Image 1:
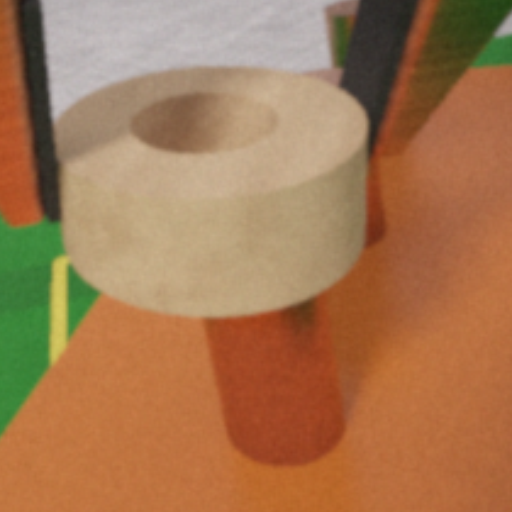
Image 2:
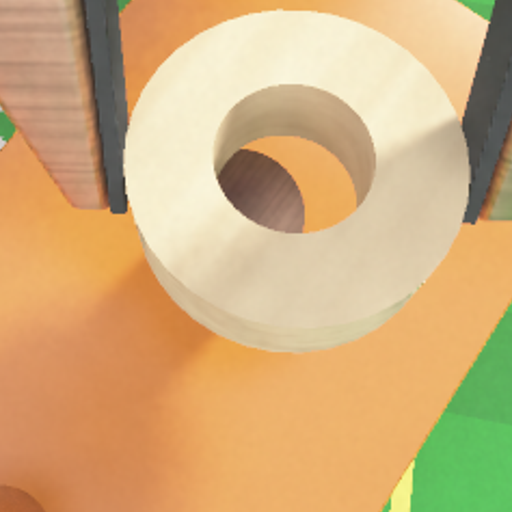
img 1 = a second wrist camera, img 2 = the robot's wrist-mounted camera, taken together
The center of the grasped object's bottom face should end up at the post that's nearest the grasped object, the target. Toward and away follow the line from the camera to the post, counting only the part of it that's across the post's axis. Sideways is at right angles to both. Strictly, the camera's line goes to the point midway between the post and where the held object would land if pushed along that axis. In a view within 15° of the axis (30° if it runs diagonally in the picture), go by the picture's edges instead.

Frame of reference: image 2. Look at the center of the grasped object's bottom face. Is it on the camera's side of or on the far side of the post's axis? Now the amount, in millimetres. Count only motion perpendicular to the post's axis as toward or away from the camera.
3.3 mm to the far side
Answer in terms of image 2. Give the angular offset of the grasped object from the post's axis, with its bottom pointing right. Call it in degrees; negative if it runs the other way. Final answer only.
7.5
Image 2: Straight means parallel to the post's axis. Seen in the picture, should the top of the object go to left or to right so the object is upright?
right
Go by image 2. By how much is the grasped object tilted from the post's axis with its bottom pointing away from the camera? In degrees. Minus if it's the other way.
-2.0
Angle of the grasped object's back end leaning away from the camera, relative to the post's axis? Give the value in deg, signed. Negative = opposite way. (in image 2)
2.0
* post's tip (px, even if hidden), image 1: (248, 228)
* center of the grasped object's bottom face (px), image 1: (209, 225)
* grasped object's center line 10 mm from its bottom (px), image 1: (204, 149)
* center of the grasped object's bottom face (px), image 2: (284, 200)
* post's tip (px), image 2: (239, 211)
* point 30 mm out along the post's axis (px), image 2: (280, 131)
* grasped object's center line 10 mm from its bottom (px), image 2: (290, 168)
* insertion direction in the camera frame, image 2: [-0.02, 0.33, 0.94]
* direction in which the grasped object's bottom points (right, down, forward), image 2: [0.07, 0.42, 0.90]
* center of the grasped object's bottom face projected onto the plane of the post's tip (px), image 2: (281, 205)
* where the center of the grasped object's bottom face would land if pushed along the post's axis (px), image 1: (212, 243)
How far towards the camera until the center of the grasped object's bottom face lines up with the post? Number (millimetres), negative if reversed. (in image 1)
-2.1
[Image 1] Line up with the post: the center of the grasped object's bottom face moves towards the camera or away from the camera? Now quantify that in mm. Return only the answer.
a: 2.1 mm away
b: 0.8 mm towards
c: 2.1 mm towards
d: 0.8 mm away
a
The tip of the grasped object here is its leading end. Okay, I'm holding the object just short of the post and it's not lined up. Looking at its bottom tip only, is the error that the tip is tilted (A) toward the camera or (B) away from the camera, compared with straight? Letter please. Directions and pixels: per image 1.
B
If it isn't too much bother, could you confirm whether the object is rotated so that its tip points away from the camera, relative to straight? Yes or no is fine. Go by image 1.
Yes
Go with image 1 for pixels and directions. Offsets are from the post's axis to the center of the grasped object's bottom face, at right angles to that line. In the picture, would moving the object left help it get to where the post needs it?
No
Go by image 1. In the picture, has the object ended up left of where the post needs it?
Yes
